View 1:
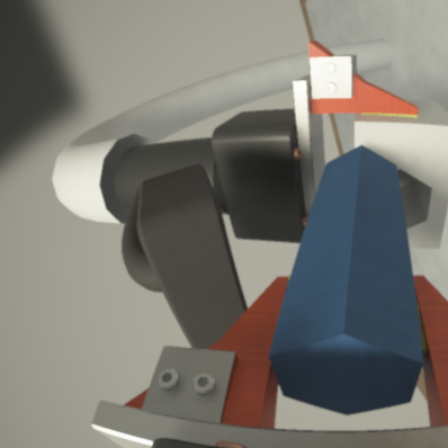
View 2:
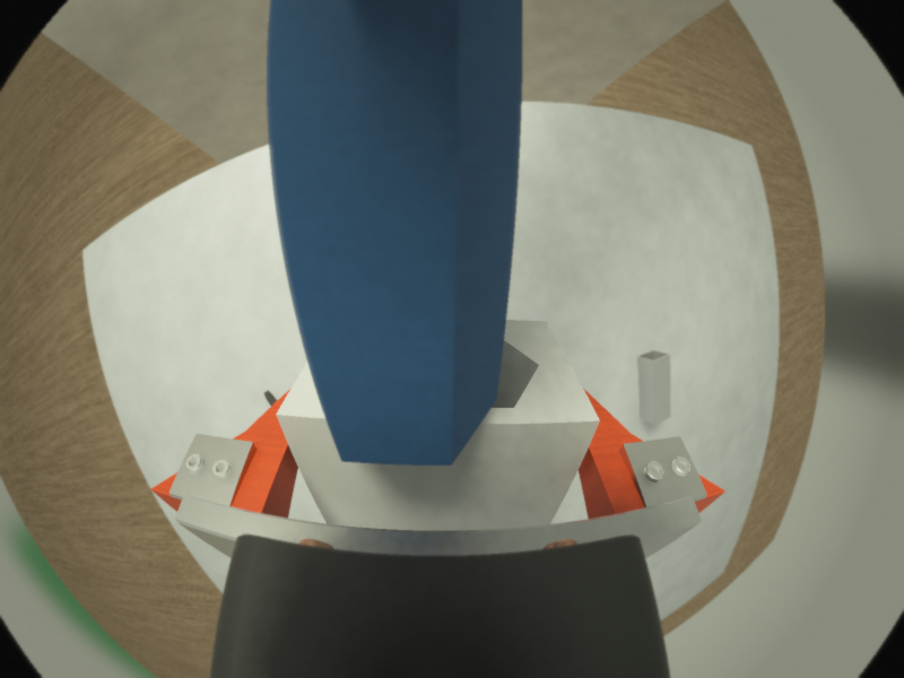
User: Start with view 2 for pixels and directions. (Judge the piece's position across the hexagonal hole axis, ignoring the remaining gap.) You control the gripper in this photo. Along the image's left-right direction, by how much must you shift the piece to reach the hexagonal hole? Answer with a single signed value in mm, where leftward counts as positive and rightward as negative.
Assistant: -12.0 mm

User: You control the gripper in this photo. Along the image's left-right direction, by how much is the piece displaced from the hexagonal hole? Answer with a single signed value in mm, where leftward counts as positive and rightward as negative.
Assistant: +12.0 mm

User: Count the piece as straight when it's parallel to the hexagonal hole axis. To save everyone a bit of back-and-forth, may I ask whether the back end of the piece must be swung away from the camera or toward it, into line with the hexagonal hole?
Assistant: Away

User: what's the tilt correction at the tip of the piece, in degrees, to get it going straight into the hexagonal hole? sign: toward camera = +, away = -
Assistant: +2°

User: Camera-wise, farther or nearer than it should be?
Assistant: Nearer
